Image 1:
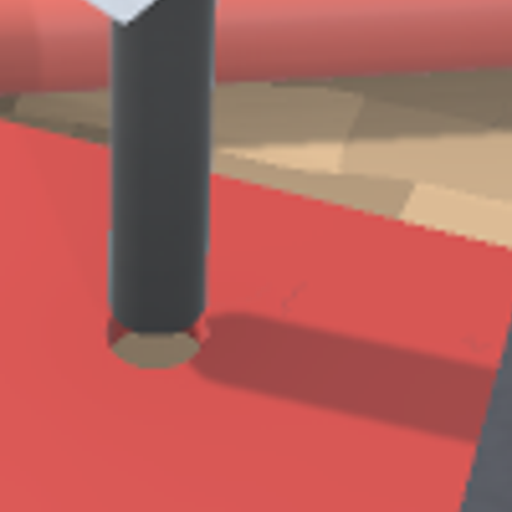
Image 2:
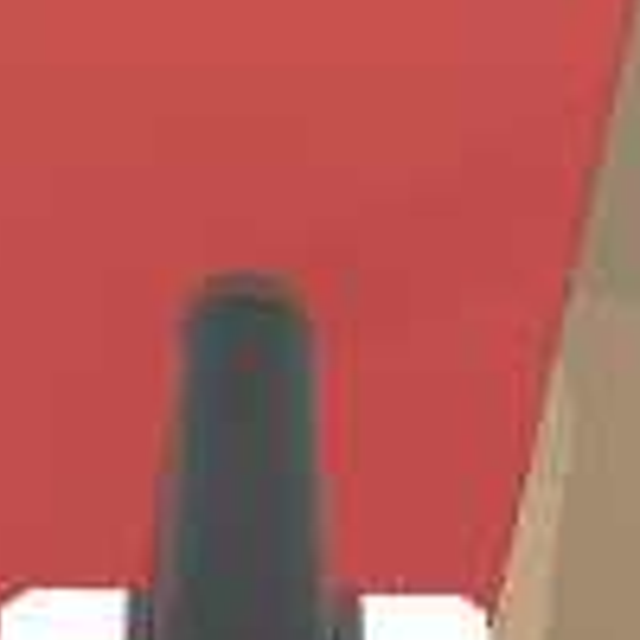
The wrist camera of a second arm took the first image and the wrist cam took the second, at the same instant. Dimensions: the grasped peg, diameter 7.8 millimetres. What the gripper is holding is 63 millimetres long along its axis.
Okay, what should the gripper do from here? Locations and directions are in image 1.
It's lined up and straight, so push it straight in.
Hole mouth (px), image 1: (156, 331)
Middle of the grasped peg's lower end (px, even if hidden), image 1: (157, 303)
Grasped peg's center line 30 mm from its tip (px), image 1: (163, 26)
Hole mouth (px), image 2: (247, 334)
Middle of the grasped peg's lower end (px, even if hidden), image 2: (248, 354)
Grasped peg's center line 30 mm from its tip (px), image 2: (244, 581)
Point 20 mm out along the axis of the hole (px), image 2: (245, 467)
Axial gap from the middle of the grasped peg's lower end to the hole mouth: 3.2 mm
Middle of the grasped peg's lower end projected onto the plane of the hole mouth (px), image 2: (248, 335)
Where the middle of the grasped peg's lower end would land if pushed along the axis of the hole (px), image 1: (157, 330)
